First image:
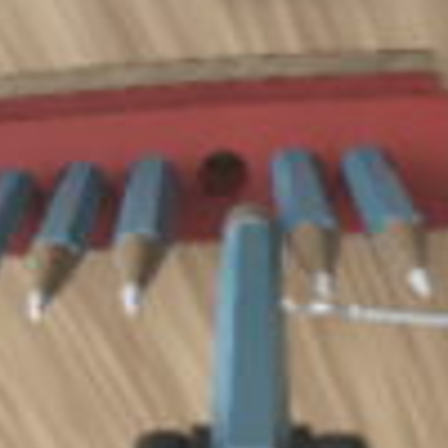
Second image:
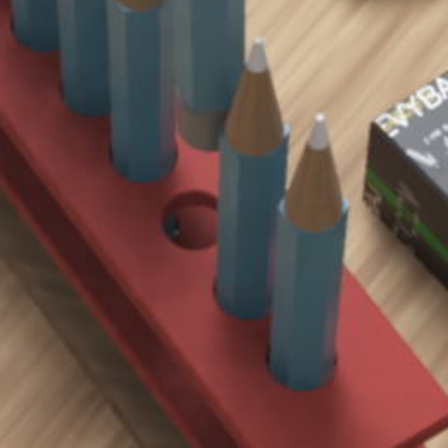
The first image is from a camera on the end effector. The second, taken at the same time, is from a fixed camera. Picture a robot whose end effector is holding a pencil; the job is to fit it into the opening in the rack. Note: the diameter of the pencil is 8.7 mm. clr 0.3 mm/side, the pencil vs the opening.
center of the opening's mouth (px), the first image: [224, 175]
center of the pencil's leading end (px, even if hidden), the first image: [252, 227]
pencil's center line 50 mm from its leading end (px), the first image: [251, 372]
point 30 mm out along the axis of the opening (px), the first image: [226, 230]
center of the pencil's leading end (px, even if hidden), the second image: [211, 128]
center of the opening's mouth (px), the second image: [195, 220]
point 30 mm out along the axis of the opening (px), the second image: [196, 97]
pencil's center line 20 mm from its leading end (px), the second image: [209, 33]
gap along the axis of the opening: 28 mm
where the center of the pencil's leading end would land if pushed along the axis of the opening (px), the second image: [209, 242]
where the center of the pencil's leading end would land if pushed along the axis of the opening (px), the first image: [246, 176]
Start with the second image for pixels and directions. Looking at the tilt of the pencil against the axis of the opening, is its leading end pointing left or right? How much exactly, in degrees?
right, 1°
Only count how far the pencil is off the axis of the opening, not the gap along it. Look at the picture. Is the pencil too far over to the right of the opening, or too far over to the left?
right
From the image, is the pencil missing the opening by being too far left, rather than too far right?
No
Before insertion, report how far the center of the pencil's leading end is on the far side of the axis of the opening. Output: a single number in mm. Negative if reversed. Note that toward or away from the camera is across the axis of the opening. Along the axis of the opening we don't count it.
-4
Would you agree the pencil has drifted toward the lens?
Yes
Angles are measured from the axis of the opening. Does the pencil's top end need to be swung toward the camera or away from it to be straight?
The top end needs to be swung toward the camera.
